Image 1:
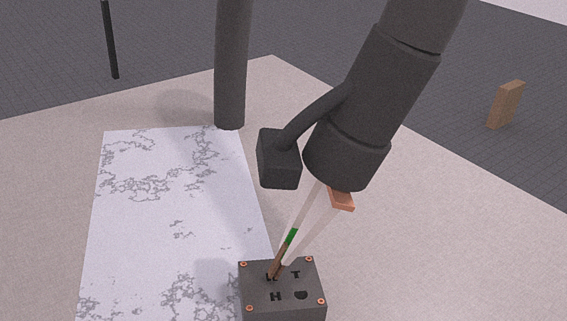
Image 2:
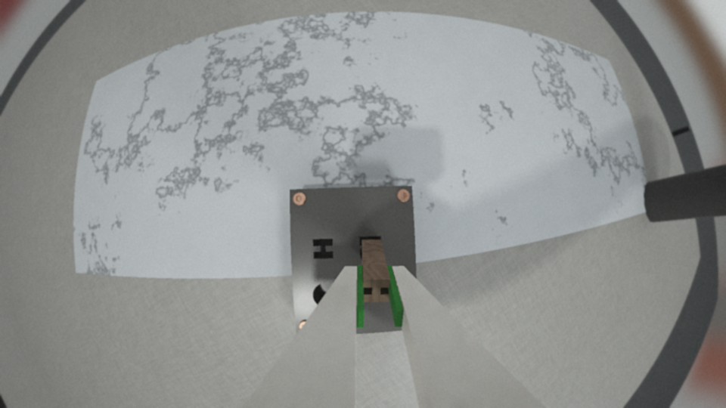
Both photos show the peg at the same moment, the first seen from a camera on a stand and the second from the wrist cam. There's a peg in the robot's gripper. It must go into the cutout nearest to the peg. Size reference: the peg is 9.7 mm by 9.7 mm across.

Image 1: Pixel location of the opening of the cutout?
(271, 276)
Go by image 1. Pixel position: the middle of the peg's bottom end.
(272, 275)
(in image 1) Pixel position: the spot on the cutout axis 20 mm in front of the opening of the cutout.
(272, 262)
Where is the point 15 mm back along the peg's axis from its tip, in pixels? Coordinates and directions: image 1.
(278, 265)
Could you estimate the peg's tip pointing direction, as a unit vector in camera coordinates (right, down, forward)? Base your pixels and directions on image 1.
[-0.37, 0.76, 0.53]
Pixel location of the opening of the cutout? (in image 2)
(370, 247)
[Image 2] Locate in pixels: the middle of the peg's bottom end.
(371, 248)
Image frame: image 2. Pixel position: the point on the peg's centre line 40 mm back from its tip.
(375, 286)
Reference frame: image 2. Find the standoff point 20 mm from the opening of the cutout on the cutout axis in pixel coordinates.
(374, 248)
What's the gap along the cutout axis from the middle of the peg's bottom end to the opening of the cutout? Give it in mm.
1.9 mm
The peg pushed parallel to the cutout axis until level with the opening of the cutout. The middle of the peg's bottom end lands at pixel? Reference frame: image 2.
(370, 248)
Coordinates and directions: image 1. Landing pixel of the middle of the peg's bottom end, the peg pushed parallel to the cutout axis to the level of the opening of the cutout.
(272, 276)
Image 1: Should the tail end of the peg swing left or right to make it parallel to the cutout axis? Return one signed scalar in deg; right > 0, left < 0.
-19
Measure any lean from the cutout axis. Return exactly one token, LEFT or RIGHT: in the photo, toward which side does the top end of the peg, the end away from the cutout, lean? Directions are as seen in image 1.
RIGHT
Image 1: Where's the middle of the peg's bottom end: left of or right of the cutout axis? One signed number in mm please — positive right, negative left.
0.7
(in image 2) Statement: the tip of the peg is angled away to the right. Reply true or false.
true
